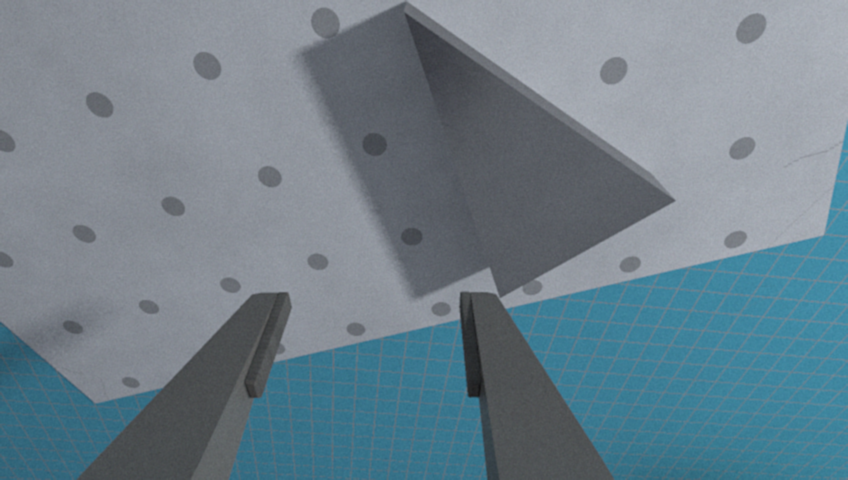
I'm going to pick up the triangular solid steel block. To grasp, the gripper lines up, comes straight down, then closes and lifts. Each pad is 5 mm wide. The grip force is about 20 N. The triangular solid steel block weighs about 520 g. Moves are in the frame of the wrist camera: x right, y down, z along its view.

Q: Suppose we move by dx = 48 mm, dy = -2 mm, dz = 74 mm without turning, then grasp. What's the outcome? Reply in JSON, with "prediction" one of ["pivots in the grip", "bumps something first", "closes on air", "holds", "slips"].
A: {"prediction": "slips"}
